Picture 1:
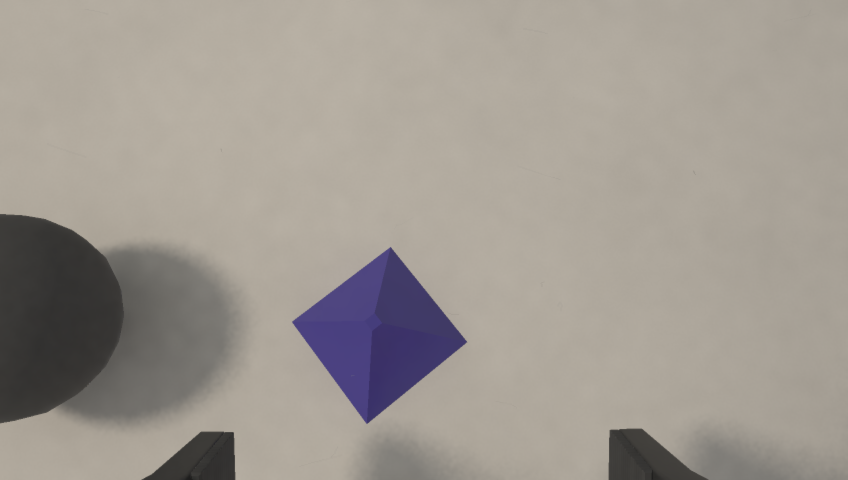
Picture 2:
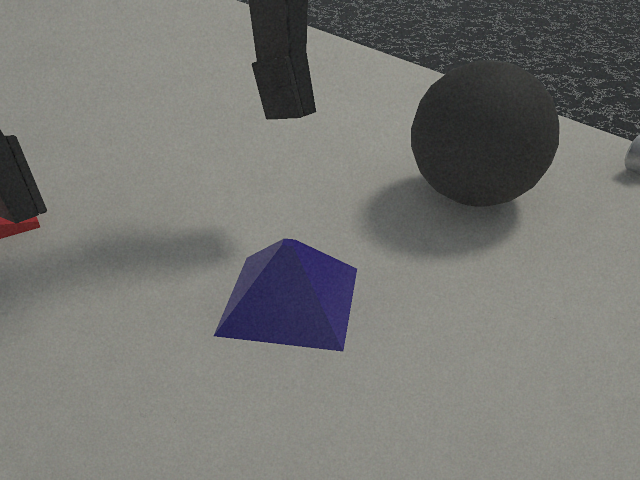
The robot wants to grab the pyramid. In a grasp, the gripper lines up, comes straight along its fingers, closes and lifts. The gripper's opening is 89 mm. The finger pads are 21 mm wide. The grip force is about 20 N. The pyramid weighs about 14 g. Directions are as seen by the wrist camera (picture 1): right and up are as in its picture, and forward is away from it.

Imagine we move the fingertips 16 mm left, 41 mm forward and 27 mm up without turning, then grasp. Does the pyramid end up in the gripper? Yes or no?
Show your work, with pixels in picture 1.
Open fingertips: (226, 333) and (514, 331)
Their height above the table: 12 mm
Way in: clear.
The fingers overlap it by 12 mm from their tips.
They meet a corner or a slope.
That's too steep for friction to hold.
Answer: No
